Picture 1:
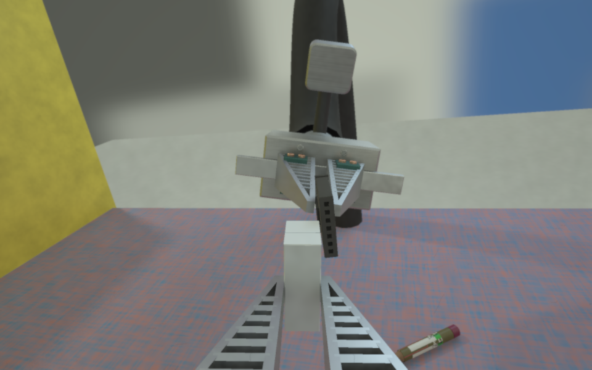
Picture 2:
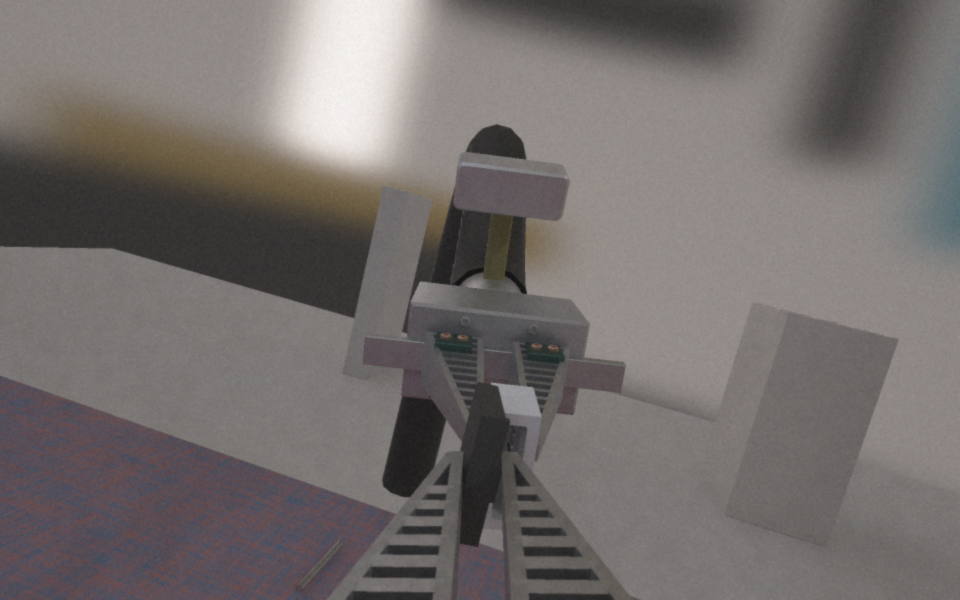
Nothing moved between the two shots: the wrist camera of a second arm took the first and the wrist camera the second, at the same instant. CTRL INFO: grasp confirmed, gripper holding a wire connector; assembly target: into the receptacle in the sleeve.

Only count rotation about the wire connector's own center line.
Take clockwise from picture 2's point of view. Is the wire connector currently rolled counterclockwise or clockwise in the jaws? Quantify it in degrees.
clockwise, 13 degrees

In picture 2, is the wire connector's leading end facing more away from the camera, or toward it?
away
